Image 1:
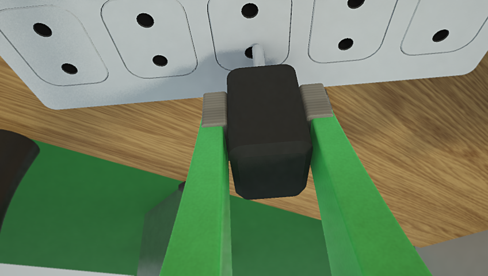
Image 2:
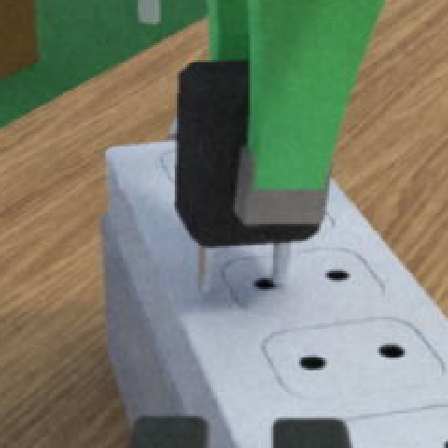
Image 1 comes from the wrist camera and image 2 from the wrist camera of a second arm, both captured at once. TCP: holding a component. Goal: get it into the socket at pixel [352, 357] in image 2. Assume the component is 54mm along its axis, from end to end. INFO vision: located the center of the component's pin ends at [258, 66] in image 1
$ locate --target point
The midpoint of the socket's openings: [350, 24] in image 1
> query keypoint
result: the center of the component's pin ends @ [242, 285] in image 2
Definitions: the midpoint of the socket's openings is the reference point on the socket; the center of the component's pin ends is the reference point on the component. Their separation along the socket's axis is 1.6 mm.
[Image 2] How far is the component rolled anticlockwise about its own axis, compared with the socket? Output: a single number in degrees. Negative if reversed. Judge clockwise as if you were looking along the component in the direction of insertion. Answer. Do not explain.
0.0
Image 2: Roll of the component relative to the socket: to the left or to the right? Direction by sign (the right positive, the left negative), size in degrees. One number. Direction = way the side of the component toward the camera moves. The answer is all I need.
0.0
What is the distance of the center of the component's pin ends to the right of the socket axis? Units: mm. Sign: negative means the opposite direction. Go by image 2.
-26
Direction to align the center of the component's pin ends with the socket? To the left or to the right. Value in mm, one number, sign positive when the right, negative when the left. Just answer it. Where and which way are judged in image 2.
26
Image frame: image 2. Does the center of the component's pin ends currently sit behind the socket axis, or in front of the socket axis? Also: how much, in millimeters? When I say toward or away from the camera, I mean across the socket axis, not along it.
Behind, 29 mm
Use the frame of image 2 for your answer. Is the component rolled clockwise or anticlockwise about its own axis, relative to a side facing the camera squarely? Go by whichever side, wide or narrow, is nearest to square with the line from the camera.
Anticlockwise
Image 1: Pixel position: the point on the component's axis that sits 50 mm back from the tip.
[270, 167]
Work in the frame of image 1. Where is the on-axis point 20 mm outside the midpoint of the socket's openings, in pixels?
[364, 59]
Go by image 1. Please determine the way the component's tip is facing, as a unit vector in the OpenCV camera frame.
[-0.05, -0.79, 0.61]
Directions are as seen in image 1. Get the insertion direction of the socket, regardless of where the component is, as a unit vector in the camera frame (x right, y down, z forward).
[-0.05, -0.82, 0.57]
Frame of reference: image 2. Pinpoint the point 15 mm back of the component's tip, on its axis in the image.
[245, 230]
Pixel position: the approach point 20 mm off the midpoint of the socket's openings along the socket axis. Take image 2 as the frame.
[356, 279]
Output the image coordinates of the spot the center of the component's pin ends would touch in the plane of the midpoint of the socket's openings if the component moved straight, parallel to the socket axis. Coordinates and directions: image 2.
[242, 291]
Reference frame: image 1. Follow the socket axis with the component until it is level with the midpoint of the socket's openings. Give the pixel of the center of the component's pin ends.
[257, 64]
